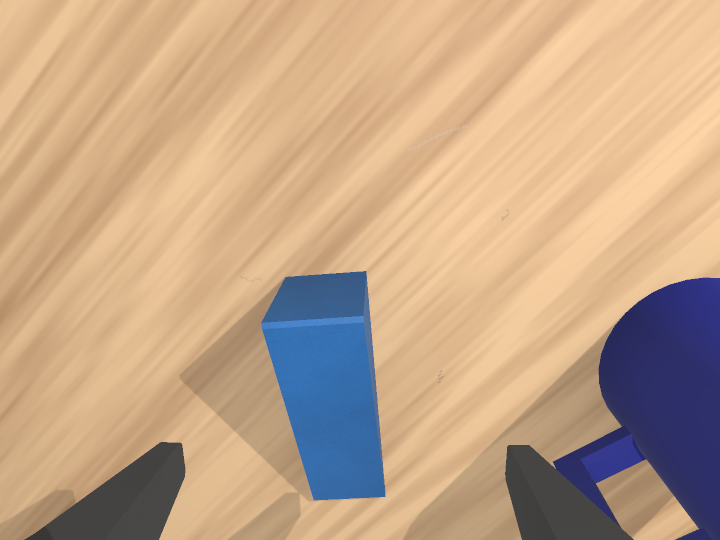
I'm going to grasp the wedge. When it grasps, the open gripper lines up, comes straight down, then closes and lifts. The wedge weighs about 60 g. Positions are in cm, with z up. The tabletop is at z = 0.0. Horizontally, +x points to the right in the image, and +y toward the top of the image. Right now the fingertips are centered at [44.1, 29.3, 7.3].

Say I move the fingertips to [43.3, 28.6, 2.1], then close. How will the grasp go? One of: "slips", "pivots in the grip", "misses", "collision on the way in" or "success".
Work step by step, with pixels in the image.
Open fingertips: [214, 379] and [446, 379]
Their height above the table: 2.1 cm
Way in: clear.
The fingers overlap it by 1.2 cm from their tips.
Width at the pads: 3.0 cm
Once gripped, the pads press on it head-on.
Weight: about 60 g
Center of mass: [331, 377], 0.3 cm horizontally from the middle of where it's gripped
The pads can hold that.
Answer: success

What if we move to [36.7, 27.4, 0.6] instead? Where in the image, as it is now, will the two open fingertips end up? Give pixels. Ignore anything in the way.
[56, 386] and [263, 386]

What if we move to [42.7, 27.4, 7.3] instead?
[136, 516] and [443, 519]

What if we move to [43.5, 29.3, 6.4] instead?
[172, 435] and [473, 437]

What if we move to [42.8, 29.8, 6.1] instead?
[149, 411] and [448, 413]

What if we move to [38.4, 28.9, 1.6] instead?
[80, 363] and [304, 364]

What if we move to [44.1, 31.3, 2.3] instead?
[230, 308] and [475, 307]
